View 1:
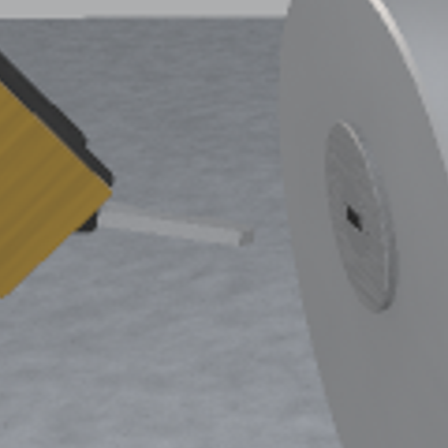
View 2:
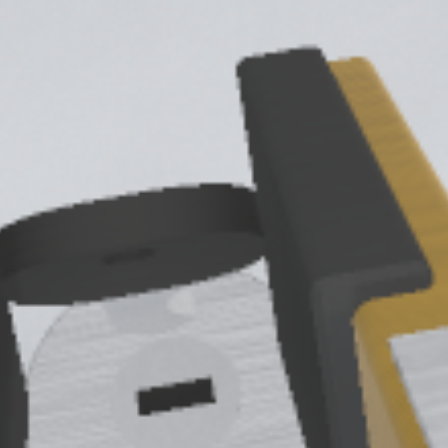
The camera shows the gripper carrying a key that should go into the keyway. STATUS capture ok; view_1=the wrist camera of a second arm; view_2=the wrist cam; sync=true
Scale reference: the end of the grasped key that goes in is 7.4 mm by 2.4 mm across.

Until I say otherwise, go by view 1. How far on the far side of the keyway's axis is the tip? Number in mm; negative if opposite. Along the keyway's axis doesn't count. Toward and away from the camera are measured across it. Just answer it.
-0.1
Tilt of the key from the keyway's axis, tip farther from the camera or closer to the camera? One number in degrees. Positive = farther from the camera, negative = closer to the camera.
+6.7
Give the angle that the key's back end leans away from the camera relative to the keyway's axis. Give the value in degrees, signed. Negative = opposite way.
-6.7
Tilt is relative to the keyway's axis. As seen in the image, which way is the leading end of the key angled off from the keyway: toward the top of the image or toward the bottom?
bottom
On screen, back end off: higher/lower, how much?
Higher, 18.1°
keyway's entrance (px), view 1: x=354, y=218
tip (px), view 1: x=252, y=235
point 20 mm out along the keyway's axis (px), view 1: x=235, y=239
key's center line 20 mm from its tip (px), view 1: x=127, y=216
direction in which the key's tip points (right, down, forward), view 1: [0.87, 0.08, 0.48]
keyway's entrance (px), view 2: x=175, y=396
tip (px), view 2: x=159, y=319
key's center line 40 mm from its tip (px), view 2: x=125, y=234
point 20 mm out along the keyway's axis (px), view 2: x=155, y=302
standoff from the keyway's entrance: 17.2 mm
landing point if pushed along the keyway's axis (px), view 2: x=176, y=398
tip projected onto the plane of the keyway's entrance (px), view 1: x=353, y=216
